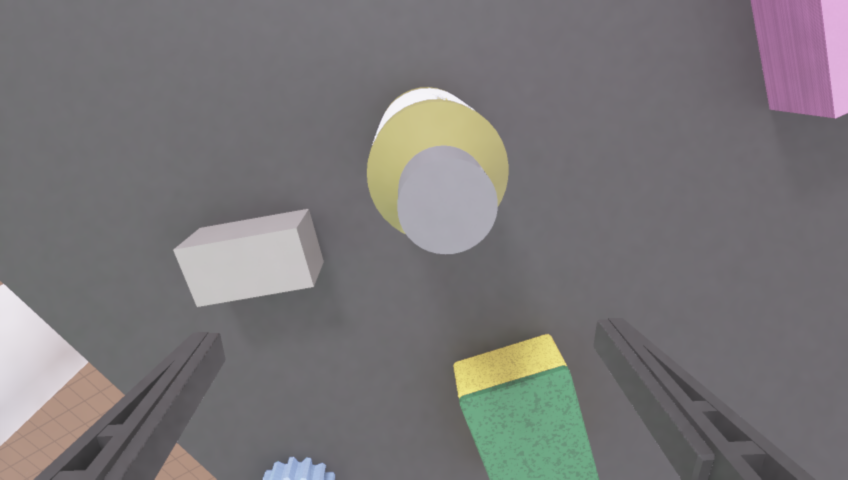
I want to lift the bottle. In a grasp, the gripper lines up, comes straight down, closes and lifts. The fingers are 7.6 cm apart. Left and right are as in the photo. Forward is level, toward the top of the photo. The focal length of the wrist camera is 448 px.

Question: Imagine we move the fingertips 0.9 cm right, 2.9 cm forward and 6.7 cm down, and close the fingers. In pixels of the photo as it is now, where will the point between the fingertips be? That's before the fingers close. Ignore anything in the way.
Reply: (435, 140)

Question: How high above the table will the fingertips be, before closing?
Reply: 10.1 cm

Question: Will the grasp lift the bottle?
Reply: No

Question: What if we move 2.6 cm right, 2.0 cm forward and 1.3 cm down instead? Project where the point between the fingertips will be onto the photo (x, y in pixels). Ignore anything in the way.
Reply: (528, 225)

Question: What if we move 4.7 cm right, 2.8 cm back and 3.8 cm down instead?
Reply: (563, 341)
